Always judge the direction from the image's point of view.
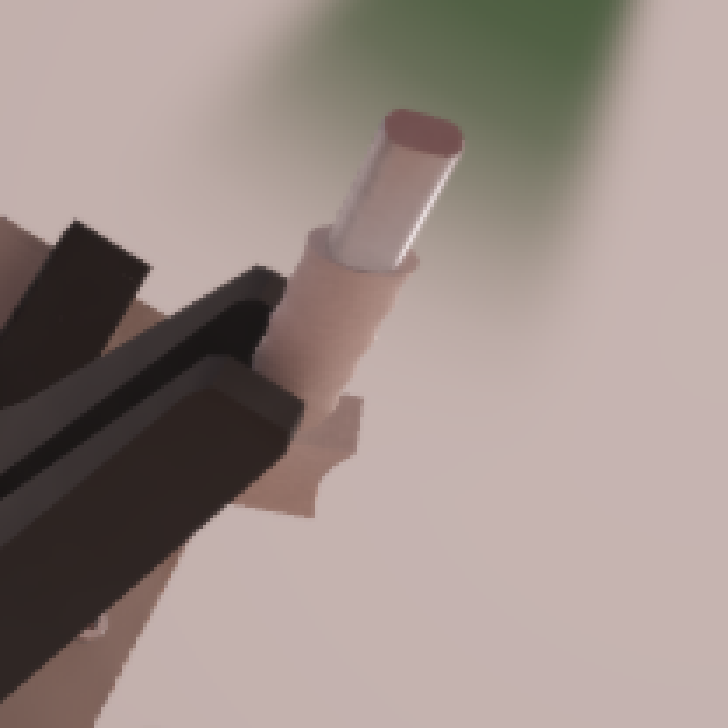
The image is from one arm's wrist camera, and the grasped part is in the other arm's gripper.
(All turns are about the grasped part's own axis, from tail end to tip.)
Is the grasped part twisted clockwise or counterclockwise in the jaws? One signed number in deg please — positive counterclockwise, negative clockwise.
15.6
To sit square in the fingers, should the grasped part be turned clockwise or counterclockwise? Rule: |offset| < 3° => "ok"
Clockwise
